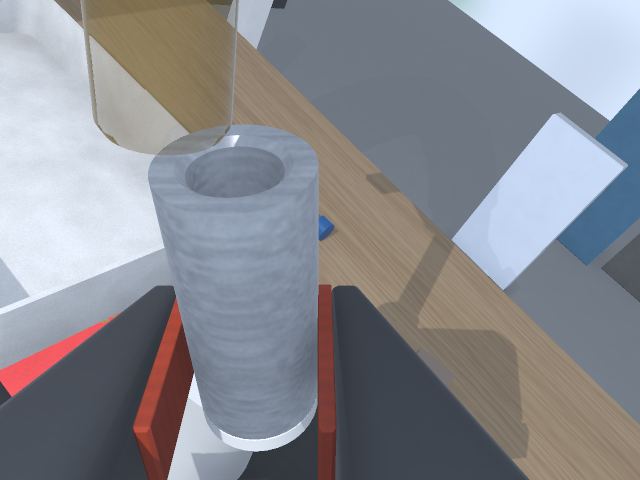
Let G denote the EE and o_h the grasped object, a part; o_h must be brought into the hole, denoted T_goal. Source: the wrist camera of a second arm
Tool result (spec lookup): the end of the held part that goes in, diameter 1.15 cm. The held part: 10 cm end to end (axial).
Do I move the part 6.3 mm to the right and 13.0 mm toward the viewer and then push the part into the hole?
Not yet. That move goes the wrong way. Swing the part's rear end 8.8° to the left, pivoting on its leading end. Move the part 6.3 mm to the right and 13.0 mm away from the viewer. Then slide it straight in.
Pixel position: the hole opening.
(234, 163)
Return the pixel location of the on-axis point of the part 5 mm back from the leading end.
(163, 70)
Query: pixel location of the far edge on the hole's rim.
(228, 139)
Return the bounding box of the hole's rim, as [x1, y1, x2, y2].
[183, 139, 284, 192]
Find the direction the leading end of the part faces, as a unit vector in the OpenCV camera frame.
[-0.14, 0.80, 0.58]
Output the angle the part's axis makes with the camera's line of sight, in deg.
64.7°
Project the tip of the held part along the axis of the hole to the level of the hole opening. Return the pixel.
(187, 236)
